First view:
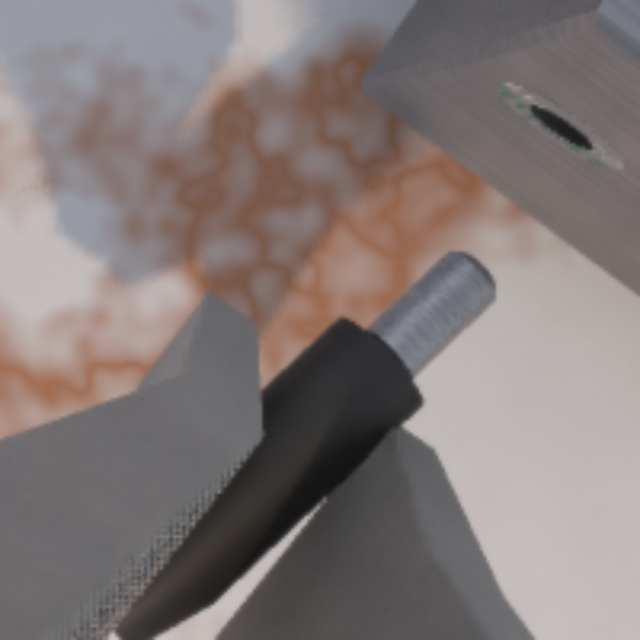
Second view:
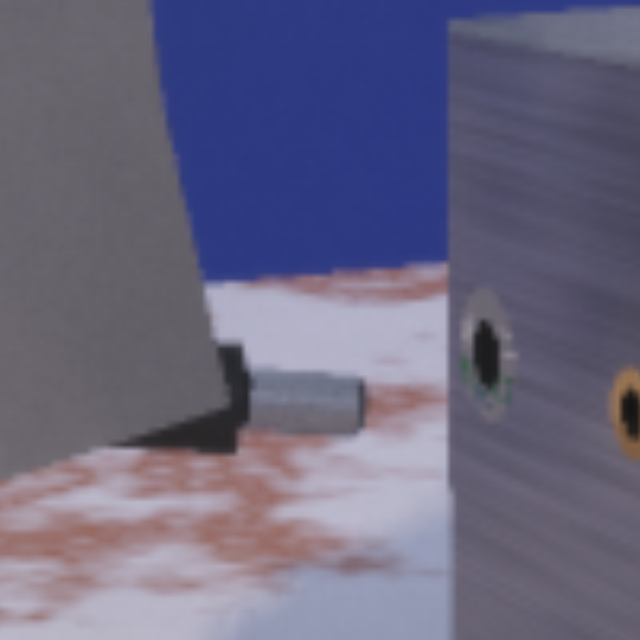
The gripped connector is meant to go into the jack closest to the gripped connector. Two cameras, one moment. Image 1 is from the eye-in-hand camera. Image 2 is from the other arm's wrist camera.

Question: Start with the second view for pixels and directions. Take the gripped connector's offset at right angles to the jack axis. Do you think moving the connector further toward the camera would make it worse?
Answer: Yes
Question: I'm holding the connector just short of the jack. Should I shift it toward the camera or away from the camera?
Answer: I should shift it away from the camera.
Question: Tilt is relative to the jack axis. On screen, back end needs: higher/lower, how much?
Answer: Lower, 9°
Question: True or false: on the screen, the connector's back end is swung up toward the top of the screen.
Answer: True
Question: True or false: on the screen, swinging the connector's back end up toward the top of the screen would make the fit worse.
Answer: True
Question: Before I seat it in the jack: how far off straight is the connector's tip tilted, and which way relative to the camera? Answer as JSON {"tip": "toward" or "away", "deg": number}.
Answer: {"tip": "toward", "deg": 12}
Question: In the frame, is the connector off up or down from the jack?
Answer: down
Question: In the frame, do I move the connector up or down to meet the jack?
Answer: up
